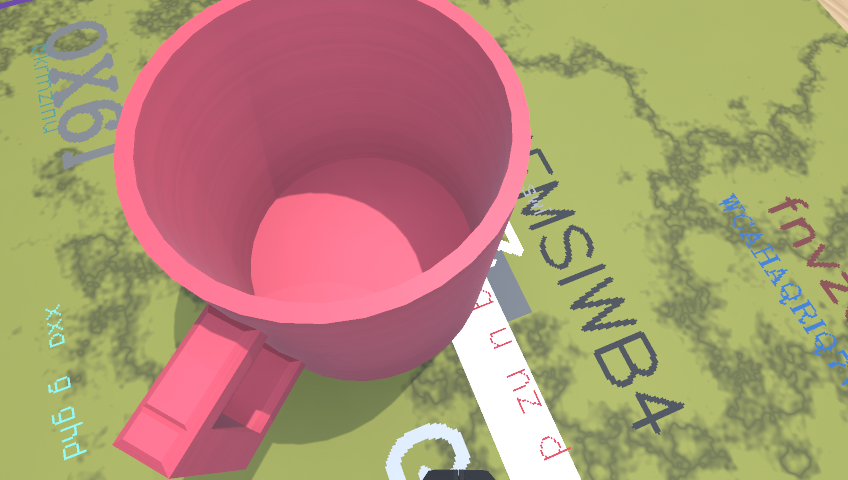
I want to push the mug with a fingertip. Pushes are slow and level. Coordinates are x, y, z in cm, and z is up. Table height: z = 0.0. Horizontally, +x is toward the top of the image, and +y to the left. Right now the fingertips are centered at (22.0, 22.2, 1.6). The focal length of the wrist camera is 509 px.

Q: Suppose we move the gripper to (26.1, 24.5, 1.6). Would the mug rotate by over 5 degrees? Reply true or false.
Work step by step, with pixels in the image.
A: The push goes from (457, 474) to (375, 311).
In the image, it goes mostly up.
The center of mass is at (341, 235). Projected to the push's height, it's at (349, 256).
The push's line passes through the center of mass.
Pushing up, through the center of mass, slides it with almost no turn.
Answer: false
